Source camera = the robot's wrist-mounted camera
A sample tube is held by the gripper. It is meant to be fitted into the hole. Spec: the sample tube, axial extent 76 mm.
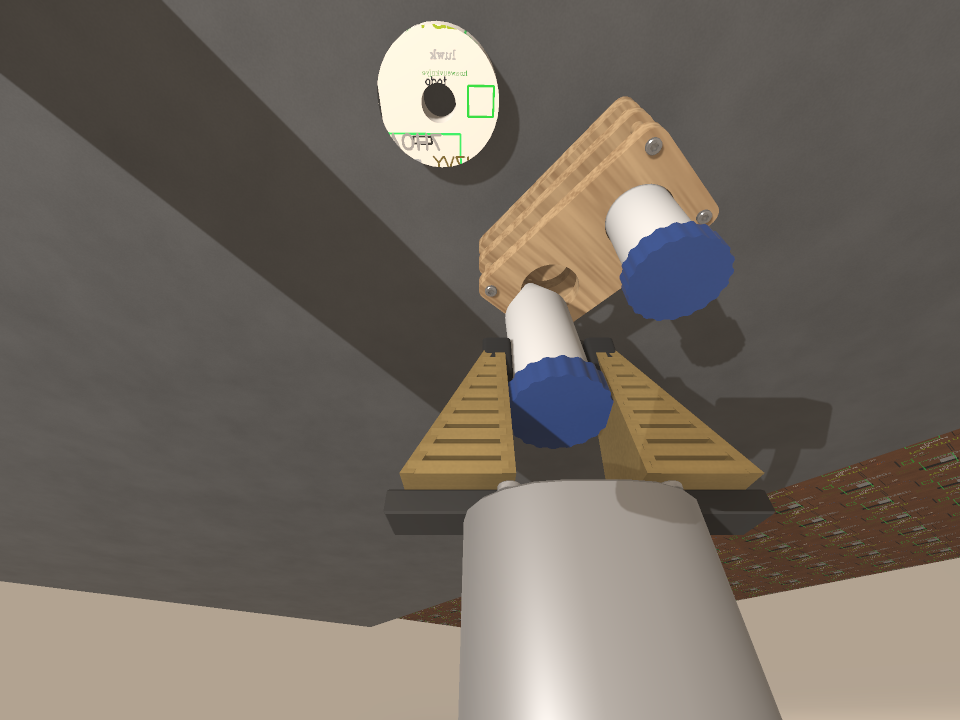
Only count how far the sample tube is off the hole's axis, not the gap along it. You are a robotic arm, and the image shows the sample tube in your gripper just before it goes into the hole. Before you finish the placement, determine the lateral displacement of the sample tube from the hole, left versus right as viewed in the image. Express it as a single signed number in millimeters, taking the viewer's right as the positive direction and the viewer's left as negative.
-9 mm
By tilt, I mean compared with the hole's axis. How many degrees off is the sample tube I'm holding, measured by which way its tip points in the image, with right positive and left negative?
-3°
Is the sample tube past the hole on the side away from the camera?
No
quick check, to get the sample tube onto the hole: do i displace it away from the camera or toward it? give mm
away from the camera, 3 mm
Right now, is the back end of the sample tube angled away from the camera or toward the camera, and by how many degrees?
Toward the camera, 7 degrees
